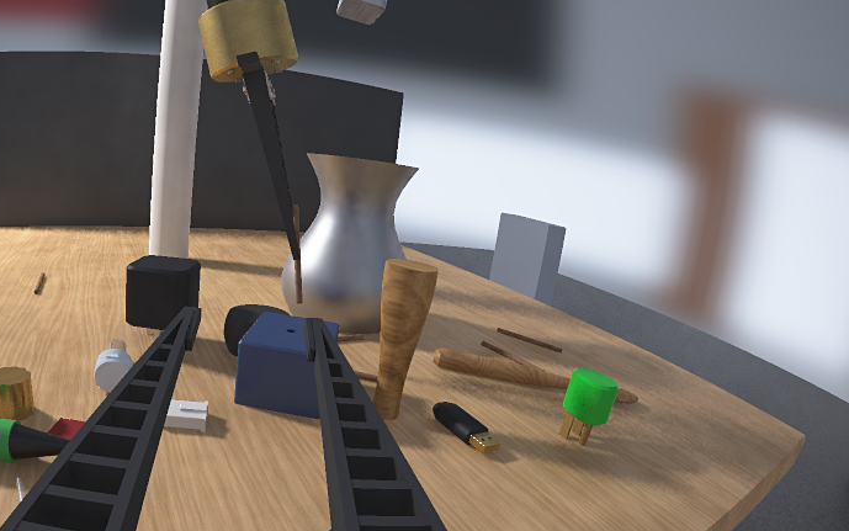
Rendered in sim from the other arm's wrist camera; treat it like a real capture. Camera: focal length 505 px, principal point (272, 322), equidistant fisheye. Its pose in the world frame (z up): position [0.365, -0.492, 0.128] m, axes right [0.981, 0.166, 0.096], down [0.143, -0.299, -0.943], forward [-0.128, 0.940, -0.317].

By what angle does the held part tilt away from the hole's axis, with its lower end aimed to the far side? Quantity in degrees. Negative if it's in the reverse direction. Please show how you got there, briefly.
If it were straight, the held part would be seen about 74° from end-on
It's seen about 92° from end-on
Its tail end leans 92 - 74 = 18° to the far side, so its lower end points to the near side
Answer: -18
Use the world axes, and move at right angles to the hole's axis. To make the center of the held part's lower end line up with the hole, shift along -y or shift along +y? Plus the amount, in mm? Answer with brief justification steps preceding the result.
Move right ≈ -3.0 mm, along [1.00, 0.09, 0.00]
Move to the far side ≈ -54.2 mm, along [-0.09, 1.00, 0.00]
y: -3.0 × 0.09 + -54.2 × 1.0 = -54.5 mm
Answer: -y, 54.5 mm
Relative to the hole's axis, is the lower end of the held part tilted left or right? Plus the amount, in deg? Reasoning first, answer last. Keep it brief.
Lower end at (299, 303)
50 mm back along its center line: (296, 228)
If it were straight, that would be at (307, 228)
The difference has a component of 11.8 px left
At about 1.54 px/mm, that's 11.8 / 1.54 = 7.7 mm
Its tail end leans asin(7.7 / 50) = 9° that way, so its lower end points right
Answer: Right, 9°
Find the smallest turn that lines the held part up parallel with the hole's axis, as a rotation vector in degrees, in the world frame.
[17, 10, 0]
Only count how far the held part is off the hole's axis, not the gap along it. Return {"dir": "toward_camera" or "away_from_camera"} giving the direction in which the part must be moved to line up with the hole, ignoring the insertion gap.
{"dir": "toward_camera"}
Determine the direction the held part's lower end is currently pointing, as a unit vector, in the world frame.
[0.18, -0.29, -0.94]
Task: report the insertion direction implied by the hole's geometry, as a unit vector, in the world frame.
[0.00, 0.00, -1.00]
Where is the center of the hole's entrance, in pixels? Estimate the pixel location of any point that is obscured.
(291, 330)
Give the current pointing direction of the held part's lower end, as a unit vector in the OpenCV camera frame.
[0.04, 1.00, 0.00]
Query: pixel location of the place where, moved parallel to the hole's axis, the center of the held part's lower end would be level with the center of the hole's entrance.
(299, 304)
